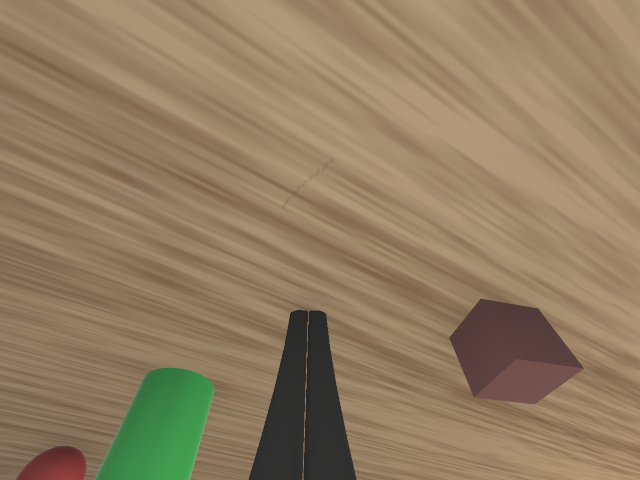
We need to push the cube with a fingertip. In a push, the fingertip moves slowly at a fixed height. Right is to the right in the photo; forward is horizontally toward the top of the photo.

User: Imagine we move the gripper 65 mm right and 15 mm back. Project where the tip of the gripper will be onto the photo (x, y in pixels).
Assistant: (485, 344)

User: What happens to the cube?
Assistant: It slides, and turns counterclockwise by about 35° (seen from above).
